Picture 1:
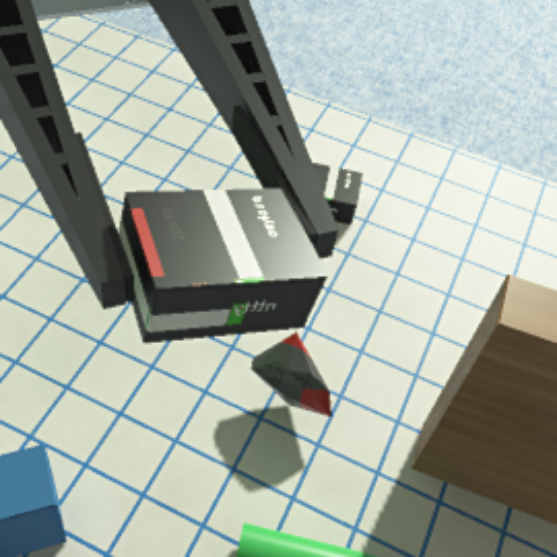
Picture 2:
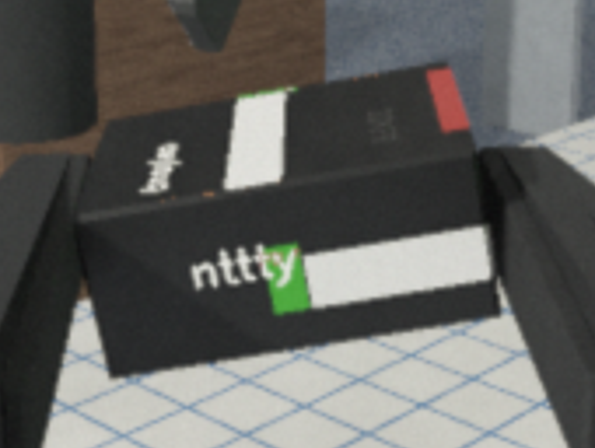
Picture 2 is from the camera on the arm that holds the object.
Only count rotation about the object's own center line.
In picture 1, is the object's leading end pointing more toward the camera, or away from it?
toward
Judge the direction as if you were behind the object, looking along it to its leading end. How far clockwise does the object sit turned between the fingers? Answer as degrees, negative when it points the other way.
-10
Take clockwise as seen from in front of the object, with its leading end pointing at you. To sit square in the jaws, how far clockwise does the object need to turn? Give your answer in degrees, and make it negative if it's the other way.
-10
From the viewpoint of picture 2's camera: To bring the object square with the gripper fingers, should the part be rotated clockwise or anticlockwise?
clockwise
